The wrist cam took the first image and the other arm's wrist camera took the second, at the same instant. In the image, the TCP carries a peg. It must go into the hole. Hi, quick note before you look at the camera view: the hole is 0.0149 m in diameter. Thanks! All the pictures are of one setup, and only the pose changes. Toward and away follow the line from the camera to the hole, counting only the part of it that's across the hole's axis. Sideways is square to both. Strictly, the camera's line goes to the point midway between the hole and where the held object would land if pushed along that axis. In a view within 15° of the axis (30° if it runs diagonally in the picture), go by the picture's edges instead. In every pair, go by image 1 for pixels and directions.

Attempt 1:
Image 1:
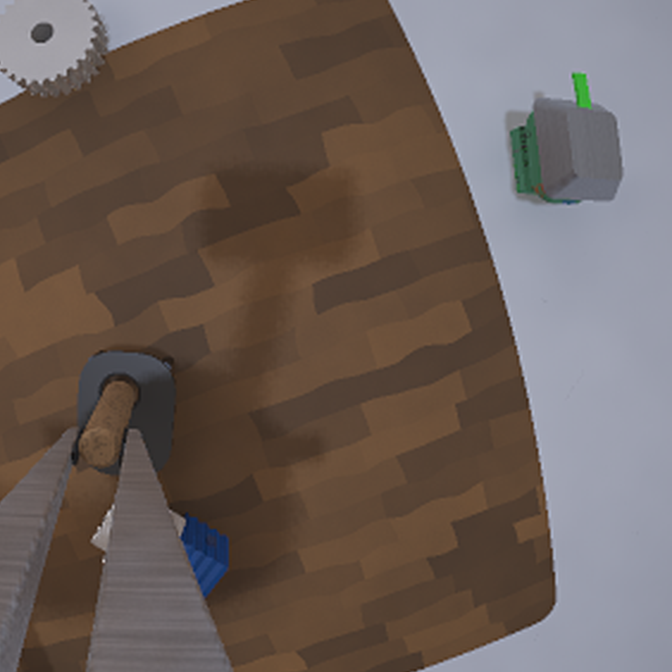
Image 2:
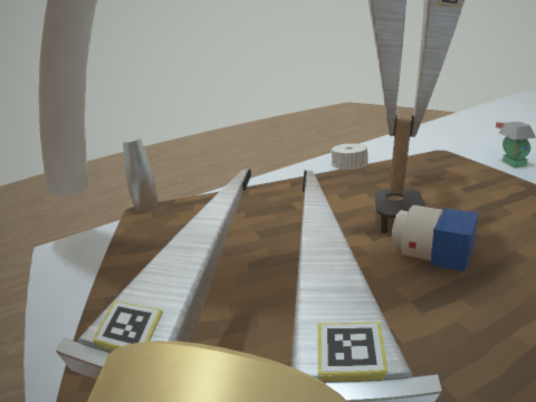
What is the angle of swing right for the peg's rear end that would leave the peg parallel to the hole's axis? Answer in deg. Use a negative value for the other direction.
-6

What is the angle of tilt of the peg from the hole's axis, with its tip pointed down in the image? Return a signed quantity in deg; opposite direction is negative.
-2

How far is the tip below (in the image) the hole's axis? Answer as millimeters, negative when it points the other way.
-0.1

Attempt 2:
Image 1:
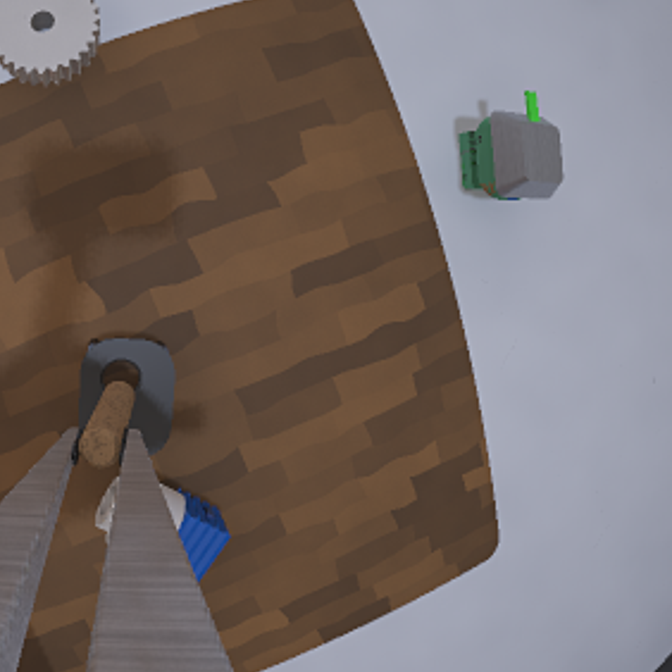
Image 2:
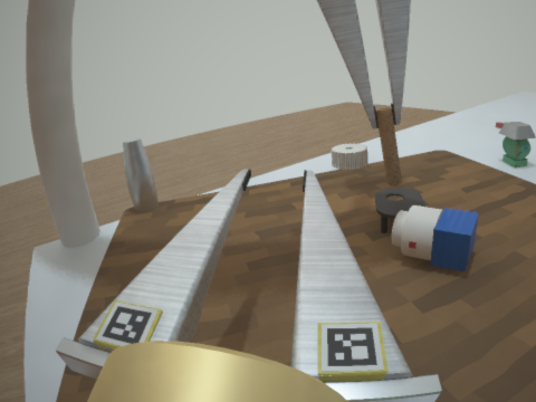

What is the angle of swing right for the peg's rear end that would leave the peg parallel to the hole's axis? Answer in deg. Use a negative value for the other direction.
7

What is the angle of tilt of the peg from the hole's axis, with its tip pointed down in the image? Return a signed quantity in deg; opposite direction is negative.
0

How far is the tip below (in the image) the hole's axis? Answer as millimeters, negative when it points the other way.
3.5

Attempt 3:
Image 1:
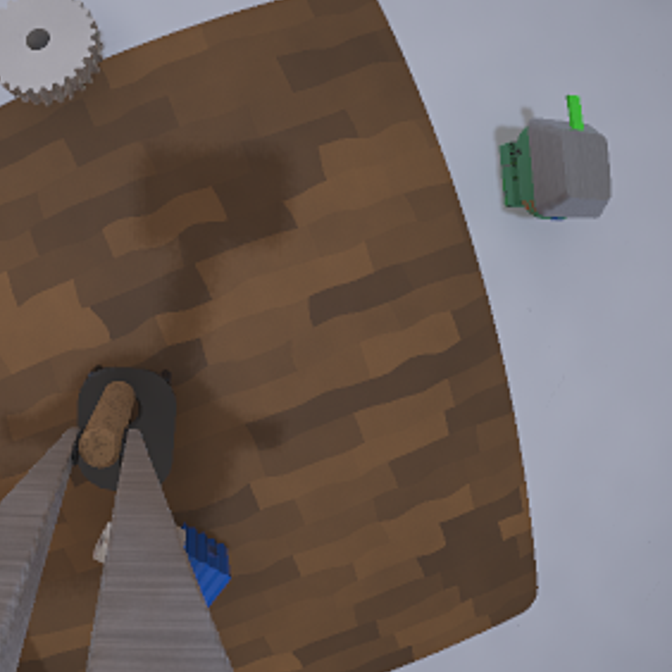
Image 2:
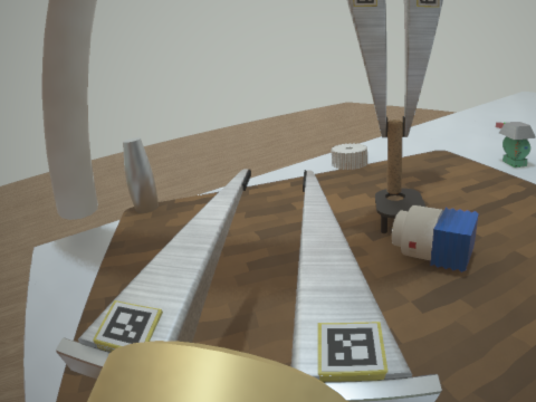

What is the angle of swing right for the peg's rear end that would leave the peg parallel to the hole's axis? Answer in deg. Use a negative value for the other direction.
-1

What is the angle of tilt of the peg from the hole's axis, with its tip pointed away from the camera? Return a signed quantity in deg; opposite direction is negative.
0

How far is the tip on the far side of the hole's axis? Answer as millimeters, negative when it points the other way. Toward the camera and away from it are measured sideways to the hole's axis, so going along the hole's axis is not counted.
-5.6

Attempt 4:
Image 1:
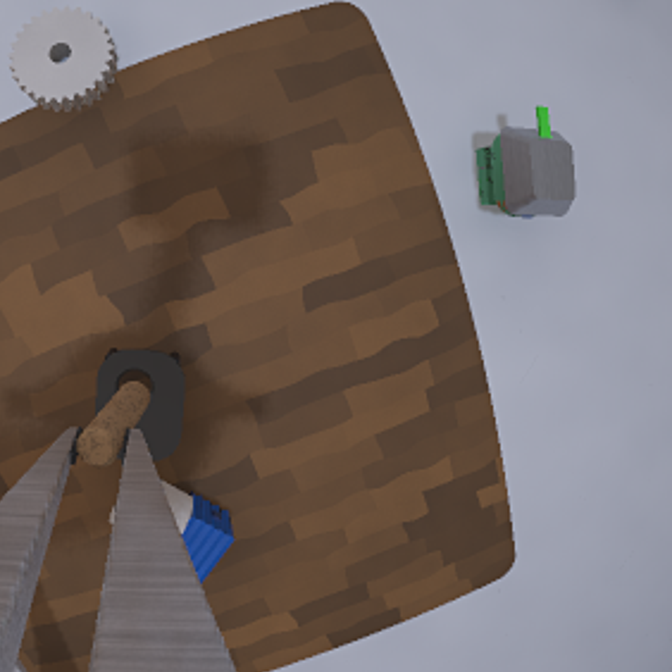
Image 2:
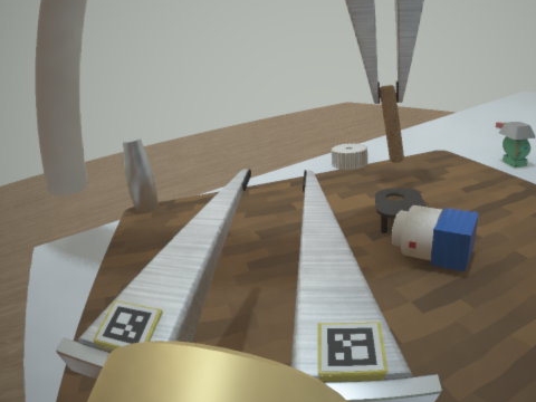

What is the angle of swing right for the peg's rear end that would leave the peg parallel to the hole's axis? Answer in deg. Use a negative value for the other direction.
7

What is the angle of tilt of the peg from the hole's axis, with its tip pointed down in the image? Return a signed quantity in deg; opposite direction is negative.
1

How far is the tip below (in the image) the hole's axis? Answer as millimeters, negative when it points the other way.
-4.4
